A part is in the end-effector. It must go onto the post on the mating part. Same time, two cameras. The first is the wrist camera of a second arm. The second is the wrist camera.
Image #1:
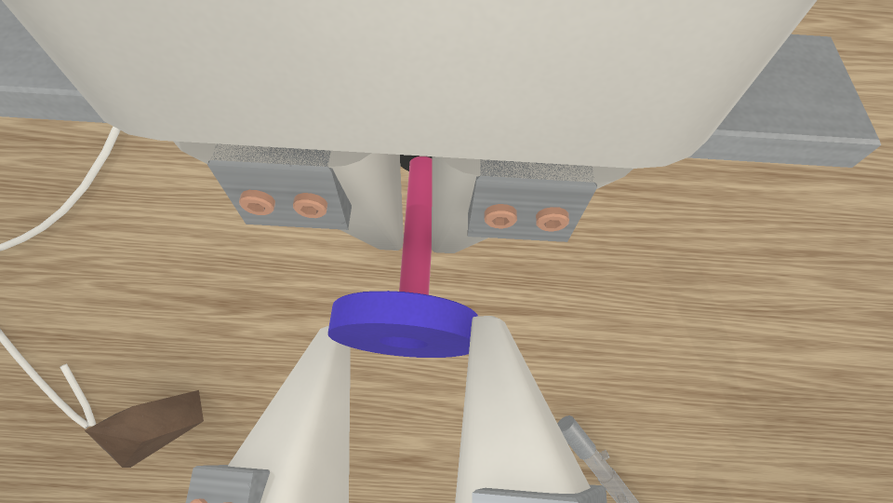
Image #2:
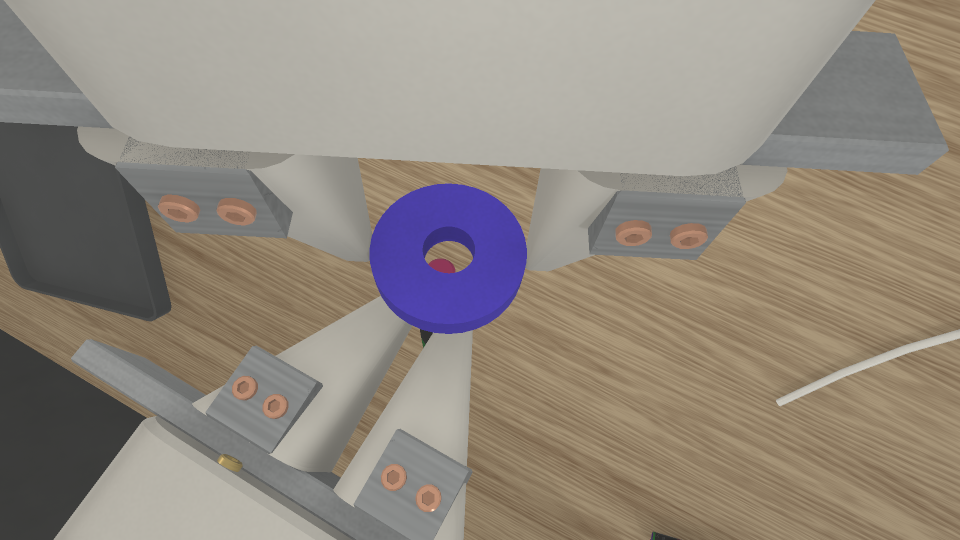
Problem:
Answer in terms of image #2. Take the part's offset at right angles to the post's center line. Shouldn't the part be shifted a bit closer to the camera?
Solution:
Yes

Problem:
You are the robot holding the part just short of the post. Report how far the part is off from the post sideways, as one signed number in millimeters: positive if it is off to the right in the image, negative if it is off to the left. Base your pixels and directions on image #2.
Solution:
+2.1 mm

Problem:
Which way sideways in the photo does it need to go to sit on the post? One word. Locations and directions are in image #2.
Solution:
left

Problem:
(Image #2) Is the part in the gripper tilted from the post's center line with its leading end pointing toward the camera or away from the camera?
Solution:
Away

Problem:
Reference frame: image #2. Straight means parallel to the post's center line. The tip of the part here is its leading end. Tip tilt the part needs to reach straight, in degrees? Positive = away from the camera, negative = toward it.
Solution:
-2°

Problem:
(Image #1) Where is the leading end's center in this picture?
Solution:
(406, 313)

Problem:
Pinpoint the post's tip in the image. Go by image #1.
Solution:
(413, 303)

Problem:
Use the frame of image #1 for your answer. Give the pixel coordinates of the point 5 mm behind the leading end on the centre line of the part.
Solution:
(404, 334)

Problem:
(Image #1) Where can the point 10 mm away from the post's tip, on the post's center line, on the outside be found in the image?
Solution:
(410, 346)

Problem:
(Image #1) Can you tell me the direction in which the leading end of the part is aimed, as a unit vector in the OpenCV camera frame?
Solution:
[0.07, -0.92, 0.39]

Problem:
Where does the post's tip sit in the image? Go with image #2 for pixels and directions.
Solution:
(440, 270)

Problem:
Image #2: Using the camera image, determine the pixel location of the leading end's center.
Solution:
(449, 263)

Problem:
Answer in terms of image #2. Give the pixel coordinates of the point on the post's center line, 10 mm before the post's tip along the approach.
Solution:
(438, 249)

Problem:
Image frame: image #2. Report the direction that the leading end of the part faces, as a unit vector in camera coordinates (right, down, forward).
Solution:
[-0.06, 0.42, 0.91]

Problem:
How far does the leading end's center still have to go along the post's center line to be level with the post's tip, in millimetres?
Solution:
2.2 mm

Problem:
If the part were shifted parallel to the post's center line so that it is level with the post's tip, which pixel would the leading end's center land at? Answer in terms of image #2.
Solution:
(449, 267)

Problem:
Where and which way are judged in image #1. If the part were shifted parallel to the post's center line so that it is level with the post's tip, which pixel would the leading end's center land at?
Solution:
(407, 304)

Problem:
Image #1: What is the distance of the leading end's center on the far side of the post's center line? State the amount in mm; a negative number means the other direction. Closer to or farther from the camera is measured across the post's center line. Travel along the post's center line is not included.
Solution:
1.8

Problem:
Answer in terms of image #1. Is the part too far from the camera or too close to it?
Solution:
Too far from the camera, by 1.8 mm.

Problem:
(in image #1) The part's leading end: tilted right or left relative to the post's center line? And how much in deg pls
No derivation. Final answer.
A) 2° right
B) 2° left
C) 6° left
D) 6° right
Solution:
A

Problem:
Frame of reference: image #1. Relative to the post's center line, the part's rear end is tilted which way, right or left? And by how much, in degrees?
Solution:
2° left
